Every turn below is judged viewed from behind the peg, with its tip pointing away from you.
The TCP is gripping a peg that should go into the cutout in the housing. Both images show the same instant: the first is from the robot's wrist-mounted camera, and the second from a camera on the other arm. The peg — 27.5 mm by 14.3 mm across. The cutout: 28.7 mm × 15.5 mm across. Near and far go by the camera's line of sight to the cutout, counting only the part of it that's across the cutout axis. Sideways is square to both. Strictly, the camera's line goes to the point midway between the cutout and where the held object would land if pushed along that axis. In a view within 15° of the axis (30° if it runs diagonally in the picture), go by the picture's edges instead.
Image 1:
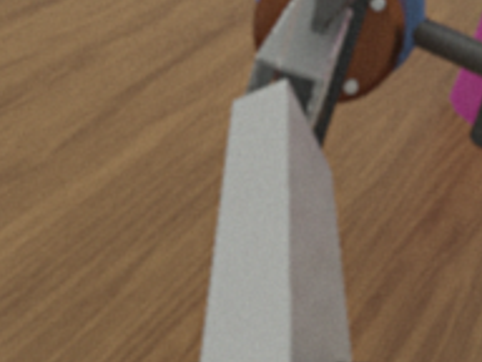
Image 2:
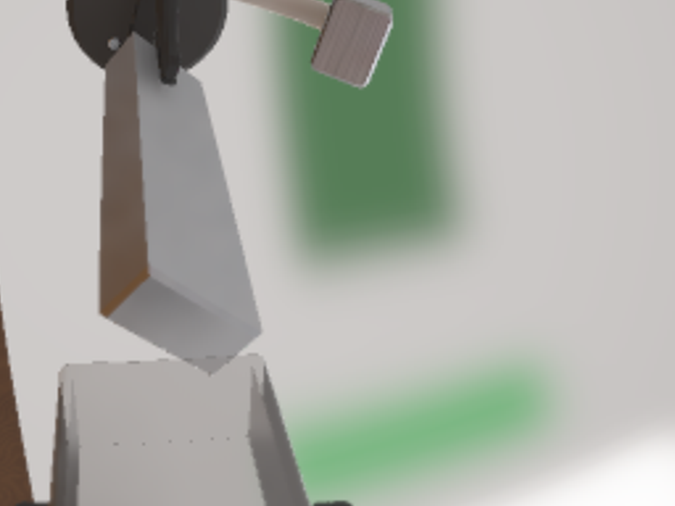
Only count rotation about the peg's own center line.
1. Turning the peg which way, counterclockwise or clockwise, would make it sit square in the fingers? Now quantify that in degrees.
24 degrees clockwise
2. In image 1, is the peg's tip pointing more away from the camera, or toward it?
Away
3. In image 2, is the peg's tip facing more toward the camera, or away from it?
Toward
